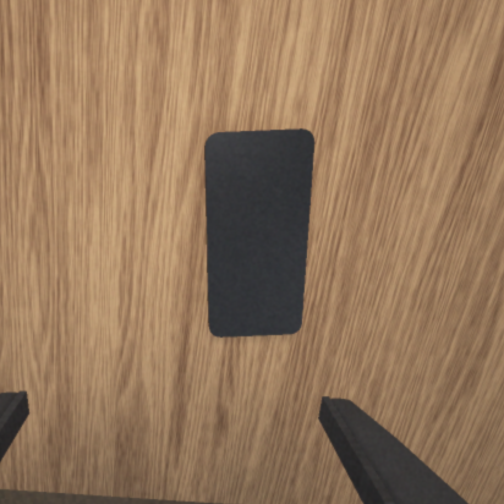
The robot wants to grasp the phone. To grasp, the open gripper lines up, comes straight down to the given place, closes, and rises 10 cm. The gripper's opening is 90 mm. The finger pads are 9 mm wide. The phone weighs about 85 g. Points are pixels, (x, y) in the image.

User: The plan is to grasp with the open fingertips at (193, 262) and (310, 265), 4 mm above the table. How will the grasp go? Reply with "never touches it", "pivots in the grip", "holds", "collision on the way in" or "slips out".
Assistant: holds
